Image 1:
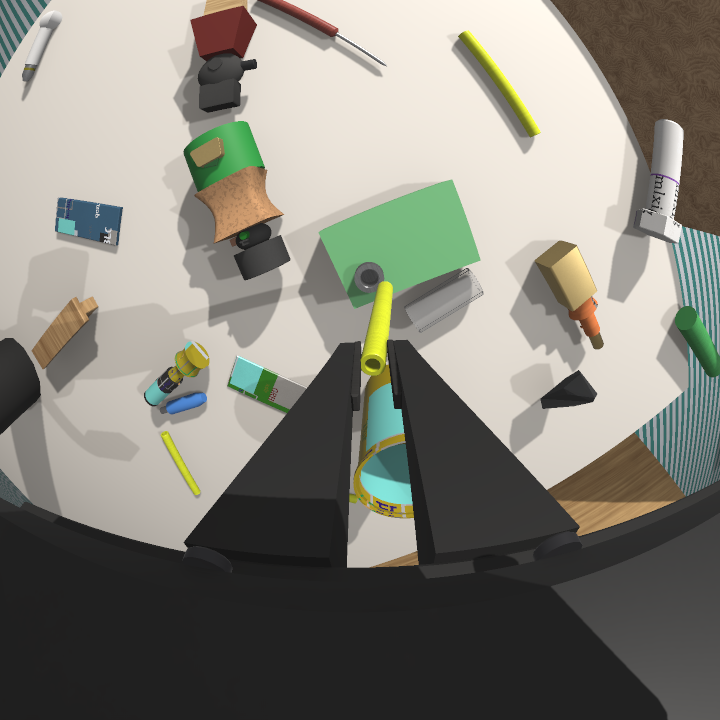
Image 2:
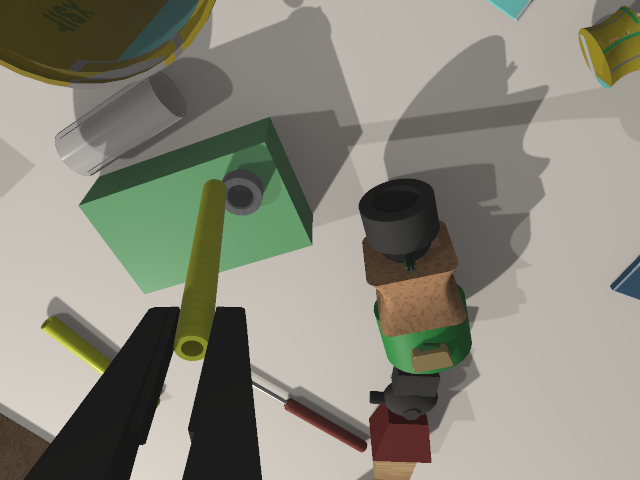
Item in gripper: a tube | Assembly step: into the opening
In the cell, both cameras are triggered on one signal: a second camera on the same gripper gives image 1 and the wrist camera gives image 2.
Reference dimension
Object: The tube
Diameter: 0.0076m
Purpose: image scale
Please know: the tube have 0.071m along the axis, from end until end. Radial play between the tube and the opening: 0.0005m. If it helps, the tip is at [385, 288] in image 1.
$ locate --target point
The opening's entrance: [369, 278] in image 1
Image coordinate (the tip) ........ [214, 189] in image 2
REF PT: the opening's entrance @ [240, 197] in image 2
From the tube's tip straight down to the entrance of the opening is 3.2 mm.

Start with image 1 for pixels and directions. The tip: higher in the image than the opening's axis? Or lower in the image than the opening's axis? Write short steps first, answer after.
Tip at [385, 288], opening at [369, 278]
Gap along the axis ≈ 3.2 mm
Pushed straight in, it lands at [384, 287]
Its miss has a component of 8.4 px down in the image
Scale that way ≈ 1.99 px/mm
Offset = 8.4 / 1.99 = 4.2 mm
So: lower
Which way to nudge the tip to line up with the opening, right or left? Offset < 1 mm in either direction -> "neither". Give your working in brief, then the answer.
Tip at [385, 288], opening at [369, 278]
Gap along the axis ≈ 3.2 mm
Pushed straight in, it lands at [384, 287]
Its miss has a component of 15.6 px right
Scale that way ≈ 2.06 px/mm
Offset = 15.6 / 2.06 = 7.6 mm
So: left
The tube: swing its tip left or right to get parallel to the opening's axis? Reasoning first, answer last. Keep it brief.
Tip at [385, 288]
50 mm back along its center line: [377, 333]
If it were straight, that would be at [392, 326]
The difference has a component of 14.7 px left
At about 2.93 px/mm, that's 14.7 / 2.93 = 5.0 mm
Its rear end leans asin(5.0 / 50) = 6° that way, so its tip points right
So: left
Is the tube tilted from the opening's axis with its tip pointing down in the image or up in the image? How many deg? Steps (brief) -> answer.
Tip at [385, 288]
50 mm back along its center line: [377, 333]
If it were straight, that would be at [392, 326]
The difference has a component of 7.9 px down in the image
At about 2.73 px/mm, that's 7.9 / 2.73 = 2.9 mm
Its rear end leans asin(2.9 / 50) = 3° that way, so its tip points up in the image
So: up, 3 degrees
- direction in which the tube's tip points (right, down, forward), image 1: [0.12, -0.50, 0.86]
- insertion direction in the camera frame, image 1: [0.02, -0.45, 0.89]
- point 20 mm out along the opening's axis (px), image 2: [231, 231]
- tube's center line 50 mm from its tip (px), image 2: [201, 285]
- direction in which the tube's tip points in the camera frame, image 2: [-0.10, -0.54, 0.84]
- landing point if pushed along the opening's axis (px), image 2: [216, 184]
